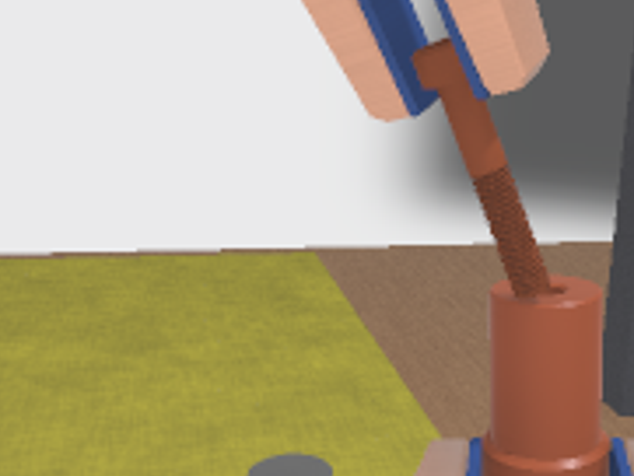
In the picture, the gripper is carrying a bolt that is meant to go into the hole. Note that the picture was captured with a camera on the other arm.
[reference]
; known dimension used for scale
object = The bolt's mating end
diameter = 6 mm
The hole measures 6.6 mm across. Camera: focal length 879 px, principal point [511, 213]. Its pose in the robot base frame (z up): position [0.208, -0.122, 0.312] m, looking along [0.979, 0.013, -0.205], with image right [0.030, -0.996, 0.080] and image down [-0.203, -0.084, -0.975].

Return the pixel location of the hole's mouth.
[546, 288]
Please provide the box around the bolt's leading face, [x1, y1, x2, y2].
[514, 280, 551, 299]
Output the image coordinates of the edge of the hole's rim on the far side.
[545, 283]
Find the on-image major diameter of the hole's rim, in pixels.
42
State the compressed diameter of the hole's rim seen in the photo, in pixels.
11
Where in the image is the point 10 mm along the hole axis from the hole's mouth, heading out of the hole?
[546, 226]
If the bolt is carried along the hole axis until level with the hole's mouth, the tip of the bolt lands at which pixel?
[533, 301]
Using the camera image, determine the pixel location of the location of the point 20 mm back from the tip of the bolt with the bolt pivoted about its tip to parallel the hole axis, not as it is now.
[533, 157]
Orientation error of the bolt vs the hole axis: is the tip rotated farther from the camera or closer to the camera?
farther
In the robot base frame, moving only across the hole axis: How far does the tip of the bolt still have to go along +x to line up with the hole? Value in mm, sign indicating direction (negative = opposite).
7.2
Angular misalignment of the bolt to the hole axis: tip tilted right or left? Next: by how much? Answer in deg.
19° right
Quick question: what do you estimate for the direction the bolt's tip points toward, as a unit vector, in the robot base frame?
[0.12, -0.40, -0.91]
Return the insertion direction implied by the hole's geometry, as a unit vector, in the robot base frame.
[-0.02, -0.08, -1.00]
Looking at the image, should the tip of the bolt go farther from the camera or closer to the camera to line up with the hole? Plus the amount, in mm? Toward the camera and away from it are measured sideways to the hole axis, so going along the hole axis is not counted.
7.2 mm farther
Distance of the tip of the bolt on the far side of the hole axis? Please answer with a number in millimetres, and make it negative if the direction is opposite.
-7.2
